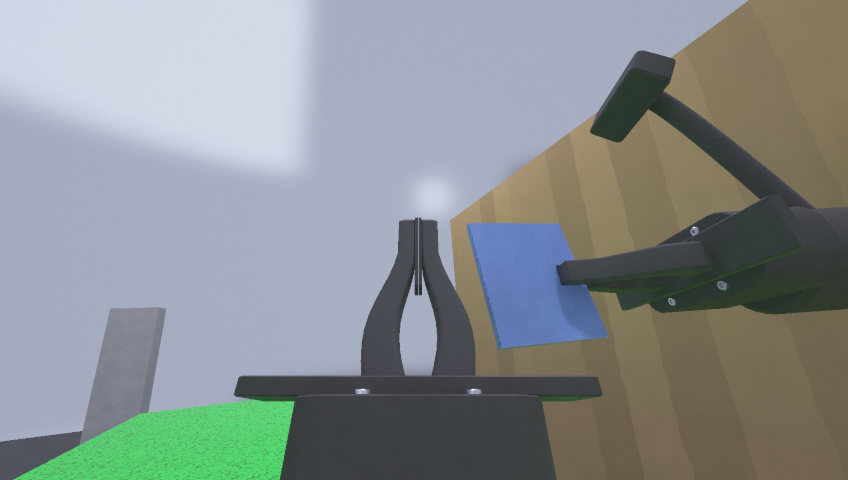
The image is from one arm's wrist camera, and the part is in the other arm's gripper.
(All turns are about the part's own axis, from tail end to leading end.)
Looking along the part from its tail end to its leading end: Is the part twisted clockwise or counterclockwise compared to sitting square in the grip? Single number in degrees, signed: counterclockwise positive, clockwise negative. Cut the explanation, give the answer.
-5
